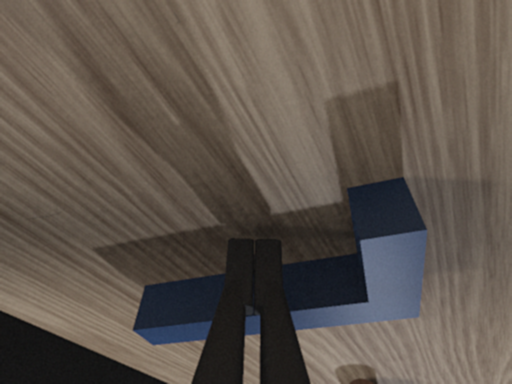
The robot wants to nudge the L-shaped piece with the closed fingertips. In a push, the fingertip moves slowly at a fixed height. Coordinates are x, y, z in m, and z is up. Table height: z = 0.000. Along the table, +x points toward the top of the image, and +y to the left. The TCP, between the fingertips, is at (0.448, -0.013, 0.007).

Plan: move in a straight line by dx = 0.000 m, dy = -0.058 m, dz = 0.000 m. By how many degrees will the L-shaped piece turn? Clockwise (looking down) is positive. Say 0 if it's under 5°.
15

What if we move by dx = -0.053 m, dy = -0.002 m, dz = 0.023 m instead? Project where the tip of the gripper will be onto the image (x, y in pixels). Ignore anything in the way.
(257, 356)

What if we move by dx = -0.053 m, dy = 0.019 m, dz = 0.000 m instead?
(217, 307)
